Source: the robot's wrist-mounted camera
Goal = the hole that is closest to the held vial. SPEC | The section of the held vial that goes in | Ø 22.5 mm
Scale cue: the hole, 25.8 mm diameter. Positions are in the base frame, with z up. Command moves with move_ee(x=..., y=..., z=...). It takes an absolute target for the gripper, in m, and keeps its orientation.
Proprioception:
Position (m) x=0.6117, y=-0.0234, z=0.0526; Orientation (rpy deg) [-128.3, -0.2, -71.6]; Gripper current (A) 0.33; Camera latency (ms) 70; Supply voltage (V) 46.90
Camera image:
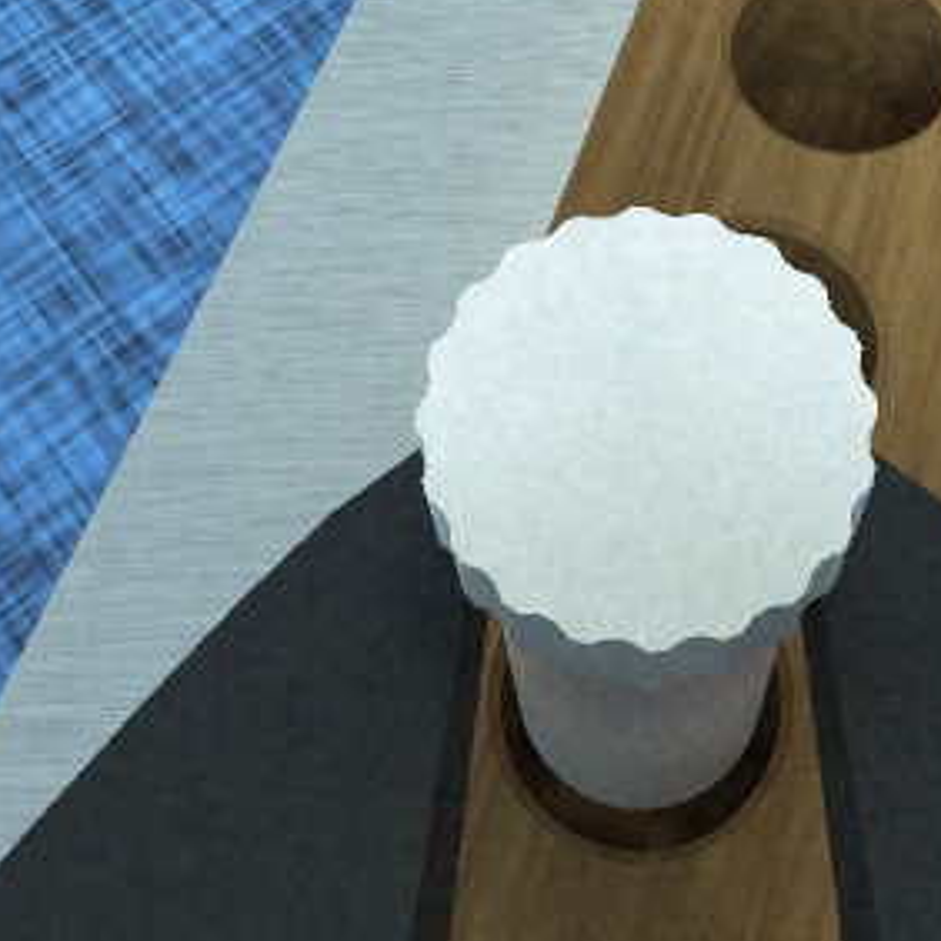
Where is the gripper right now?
x=0.6117, y=-0.0234, z=0.0526

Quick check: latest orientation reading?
[-128.3, -0.2, -71.6]
